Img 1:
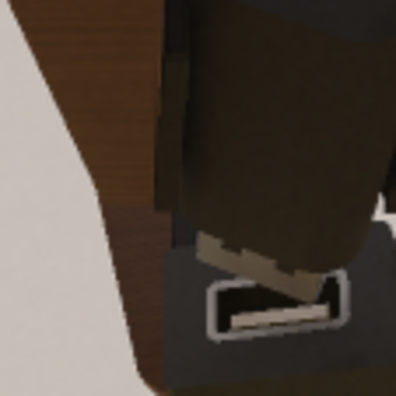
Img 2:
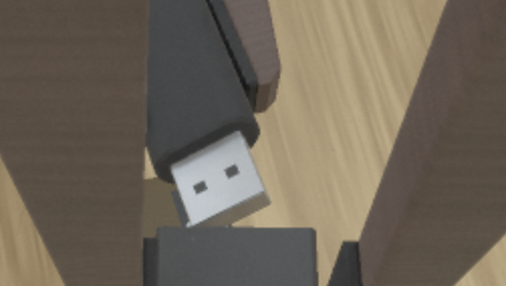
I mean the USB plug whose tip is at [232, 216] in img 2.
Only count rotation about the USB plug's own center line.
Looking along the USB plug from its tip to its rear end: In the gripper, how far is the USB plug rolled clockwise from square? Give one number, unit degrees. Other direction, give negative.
-24
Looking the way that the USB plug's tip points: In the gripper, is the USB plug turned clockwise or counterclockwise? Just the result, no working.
Clockwise
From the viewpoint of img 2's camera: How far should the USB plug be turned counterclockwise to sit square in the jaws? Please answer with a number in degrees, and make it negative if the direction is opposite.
-24
